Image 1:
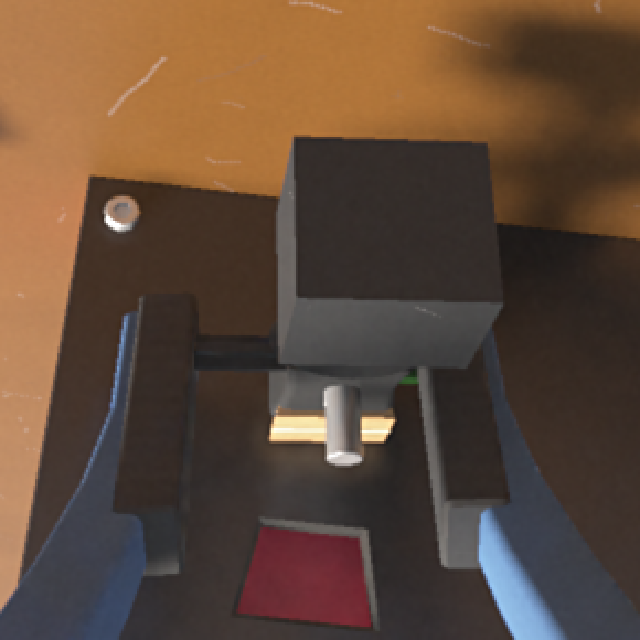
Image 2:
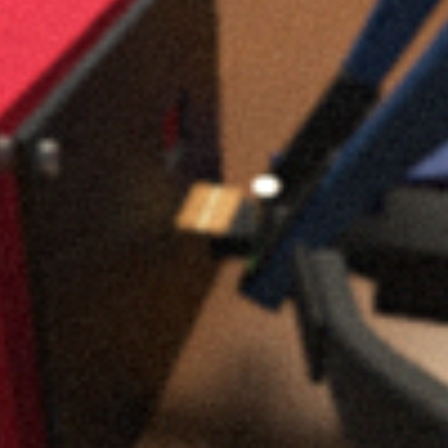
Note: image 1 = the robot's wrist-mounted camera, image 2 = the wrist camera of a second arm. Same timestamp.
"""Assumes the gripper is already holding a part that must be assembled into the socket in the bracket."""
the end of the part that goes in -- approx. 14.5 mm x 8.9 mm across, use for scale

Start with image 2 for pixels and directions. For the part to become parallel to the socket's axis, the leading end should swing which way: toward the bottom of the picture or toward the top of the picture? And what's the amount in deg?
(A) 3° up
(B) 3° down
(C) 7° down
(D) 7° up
B
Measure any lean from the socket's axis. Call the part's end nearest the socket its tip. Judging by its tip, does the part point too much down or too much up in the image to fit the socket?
up
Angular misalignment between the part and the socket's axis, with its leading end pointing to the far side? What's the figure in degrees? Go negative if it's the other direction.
-1
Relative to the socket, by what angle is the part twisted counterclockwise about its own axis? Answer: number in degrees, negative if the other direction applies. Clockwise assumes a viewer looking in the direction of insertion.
6
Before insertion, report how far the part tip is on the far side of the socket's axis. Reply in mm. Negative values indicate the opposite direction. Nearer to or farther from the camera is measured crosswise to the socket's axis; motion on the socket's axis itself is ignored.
9.1
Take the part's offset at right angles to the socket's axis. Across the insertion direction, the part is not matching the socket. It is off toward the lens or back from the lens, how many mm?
Back from the lens, 9.1 mm.
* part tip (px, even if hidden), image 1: (325, 408)
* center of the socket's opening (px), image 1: (309, 573)
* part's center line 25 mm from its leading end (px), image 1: (351, 338)
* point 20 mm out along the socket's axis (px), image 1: (326, 540)
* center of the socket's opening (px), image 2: (177, 130)
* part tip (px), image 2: (186, 222)
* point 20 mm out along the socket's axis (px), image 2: (277, 137)
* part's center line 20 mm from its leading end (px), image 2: (283, 236)
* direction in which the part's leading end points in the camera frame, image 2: [-0.95, -0.13, 0.27]
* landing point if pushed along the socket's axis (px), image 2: (181, 221)
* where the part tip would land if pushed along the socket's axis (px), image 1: (324, 410)
